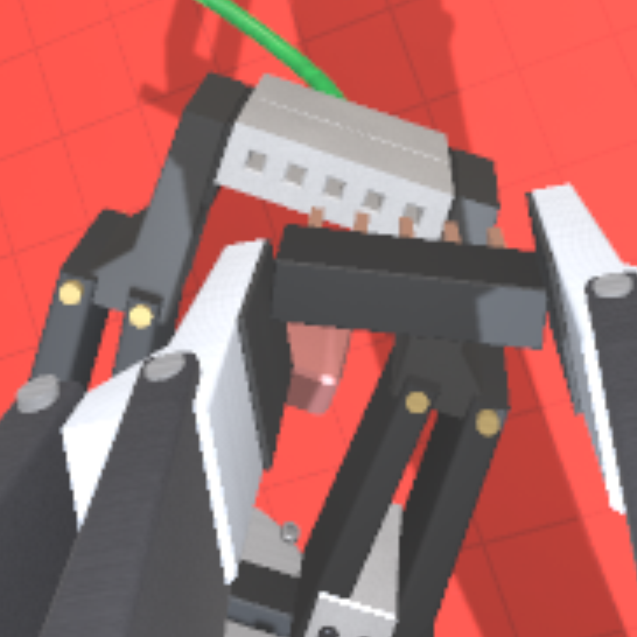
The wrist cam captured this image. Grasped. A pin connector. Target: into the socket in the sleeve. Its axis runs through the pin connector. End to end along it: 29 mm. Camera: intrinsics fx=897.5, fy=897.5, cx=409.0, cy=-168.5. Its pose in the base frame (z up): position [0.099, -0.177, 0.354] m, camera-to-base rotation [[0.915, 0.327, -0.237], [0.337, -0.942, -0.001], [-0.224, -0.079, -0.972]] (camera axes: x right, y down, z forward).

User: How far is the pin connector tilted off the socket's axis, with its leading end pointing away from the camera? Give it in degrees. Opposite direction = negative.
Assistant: 1
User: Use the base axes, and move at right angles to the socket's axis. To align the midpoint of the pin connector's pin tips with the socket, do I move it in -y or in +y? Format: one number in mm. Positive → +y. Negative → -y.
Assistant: -2.7
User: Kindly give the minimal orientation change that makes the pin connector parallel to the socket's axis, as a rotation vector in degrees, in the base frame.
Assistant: [1, -1, 0]
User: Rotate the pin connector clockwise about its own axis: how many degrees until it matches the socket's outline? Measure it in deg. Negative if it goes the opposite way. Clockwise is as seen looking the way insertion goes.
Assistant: 12
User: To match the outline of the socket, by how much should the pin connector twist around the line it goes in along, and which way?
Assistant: Clockwise, 12°.
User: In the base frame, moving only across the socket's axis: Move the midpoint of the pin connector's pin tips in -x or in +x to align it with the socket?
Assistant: -x
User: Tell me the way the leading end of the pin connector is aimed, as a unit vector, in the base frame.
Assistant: [-0.25, -0.03, -0.97]
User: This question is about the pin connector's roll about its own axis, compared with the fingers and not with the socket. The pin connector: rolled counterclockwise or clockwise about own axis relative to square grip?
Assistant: clockwise
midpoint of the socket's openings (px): (334, 189)
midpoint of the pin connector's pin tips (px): (405, 224)
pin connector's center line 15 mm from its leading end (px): (407, 262)
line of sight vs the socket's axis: 22°
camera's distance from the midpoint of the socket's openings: 18.6 cm
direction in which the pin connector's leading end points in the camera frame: [-0.02, 0.02, 1.00]
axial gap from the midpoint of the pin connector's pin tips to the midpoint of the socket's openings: 10.7 mm
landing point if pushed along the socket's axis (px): (405, 199)
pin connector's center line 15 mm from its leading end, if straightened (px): (405, 264)
